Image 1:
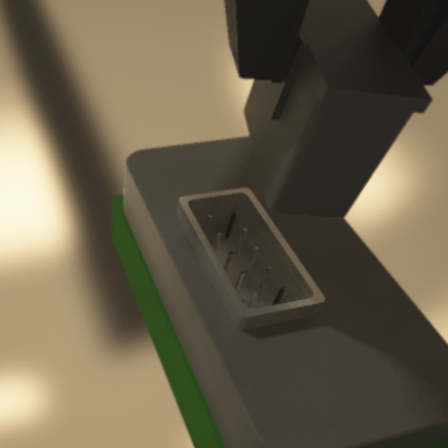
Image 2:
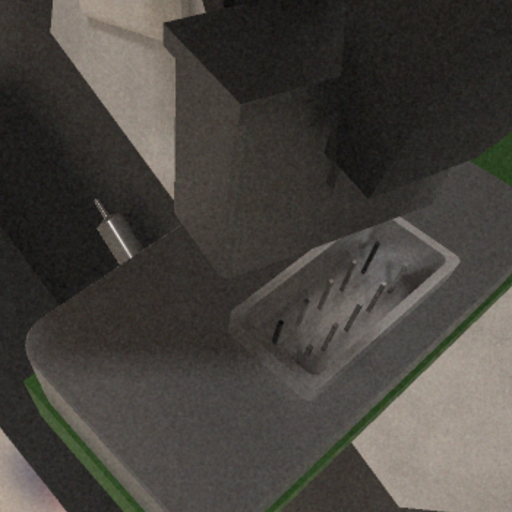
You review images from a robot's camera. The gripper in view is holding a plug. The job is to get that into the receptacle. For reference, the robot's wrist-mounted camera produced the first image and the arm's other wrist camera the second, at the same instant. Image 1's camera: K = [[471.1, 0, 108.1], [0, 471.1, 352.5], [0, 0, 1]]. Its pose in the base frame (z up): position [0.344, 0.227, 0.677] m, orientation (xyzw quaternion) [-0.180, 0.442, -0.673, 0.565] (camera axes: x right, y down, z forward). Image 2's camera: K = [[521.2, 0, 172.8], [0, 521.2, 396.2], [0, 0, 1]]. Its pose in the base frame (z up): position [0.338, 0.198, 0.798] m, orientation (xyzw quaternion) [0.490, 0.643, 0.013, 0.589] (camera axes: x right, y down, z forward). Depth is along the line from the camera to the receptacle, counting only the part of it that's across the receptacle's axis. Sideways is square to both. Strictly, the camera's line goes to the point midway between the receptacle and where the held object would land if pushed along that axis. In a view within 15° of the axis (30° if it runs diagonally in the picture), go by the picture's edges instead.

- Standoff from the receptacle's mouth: 15 mm
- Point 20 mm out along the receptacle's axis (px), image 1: [277, 158]

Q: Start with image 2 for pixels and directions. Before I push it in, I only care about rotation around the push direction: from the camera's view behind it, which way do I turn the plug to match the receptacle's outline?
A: Counterclockwise

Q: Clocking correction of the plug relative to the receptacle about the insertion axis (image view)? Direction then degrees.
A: CCW 16 deg
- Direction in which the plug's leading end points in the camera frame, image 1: [-0.10, 0.54, 0.83]
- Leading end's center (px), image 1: [289, 159]
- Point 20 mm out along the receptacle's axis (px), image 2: [399, 182]
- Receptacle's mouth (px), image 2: [348, 286]

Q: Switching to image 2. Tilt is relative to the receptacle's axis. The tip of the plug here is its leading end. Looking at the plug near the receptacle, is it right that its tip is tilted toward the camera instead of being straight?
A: Yes
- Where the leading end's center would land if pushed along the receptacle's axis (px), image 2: [283, 278]

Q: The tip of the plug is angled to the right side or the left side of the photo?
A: It is angled to the right side.

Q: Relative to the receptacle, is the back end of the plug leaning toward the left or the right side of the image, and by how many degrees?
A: Toward the left side, 2 degrees
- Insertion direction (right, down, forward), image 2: [-0.01, 0.45, 0.89]
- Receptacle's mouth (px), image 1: [246, 244]
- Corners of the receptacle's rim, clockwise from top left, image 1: [185, 200], [245, 191], [316, 296], [246, 310]
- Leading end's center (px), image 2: [305, 206]
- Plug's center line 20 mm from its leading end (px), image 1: [341, 48]
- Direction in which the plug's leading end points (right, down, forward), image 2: [-0.01, 0.51, 0.86]
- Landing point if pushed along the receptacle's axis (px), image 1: [266, 219]
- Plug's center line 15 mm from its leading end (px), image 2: [336, 92]
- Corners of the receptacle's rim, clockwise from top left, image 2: [241, 315], [377, 209], [449, 259], [314, 378]

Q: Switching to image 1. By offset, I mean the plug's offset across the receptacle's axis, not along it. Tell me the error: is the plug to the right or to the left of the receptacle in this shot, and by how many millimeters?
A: To the right, 2 millimeters

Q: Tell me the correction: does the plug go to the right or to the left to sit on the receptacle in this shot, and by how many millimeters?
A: To the left, 2 millimeters
